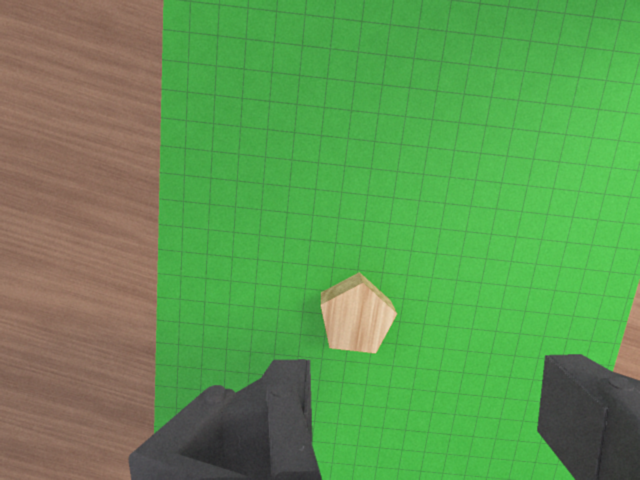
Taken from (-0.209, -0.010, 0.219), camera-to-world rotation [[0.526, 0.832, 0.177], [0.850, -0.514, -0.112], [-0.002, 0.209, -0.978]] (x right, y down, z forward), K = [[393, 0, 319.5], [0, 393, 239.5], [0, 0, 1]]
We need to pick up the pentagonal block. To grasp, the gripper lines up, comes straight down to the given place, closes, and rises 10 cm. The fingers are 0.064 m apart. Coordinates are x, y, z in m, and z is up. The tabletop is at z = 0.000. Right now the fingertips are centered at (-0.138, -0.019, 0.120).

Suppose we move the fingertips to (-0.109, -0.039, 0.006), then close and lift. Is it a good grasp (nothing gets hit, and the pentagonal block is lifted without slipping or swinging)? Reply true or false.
true
